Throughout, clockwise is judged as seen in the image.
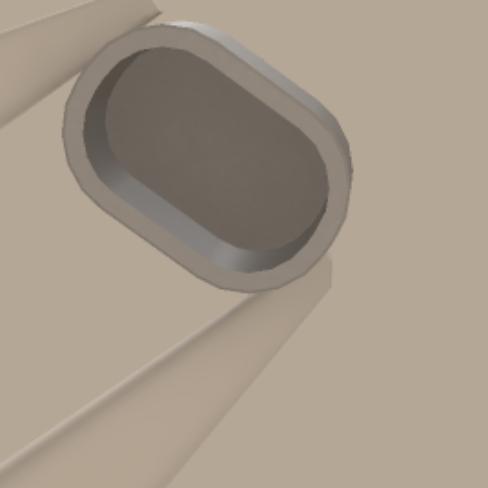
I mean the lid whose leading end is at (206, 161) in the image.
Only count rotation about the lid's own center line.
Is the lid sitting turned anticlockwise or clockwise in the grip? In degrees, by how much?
Anticlockwise, 20°
